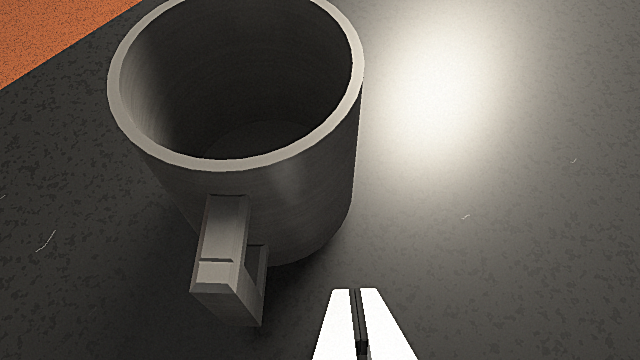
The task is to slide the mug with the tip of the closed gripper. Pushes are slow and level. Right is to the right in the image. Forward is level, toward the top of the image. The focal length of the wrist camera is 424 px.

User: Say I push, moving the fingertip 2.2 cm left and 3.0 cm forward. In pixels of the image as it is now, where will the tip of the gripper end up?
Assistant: (295, 221)

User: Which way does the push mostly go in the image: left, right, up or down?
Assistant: up

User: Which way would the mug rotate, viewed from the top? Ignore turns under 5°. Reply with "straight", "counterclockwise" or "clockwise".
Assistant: straight

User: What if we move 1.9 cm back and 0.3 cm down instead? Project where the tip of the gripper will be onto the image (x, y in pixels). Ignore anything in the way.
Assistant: (356, 351)

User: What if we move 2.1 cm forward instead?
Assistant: (352, 240)

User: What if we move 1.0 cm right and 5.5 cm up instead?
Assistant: (402, 239)
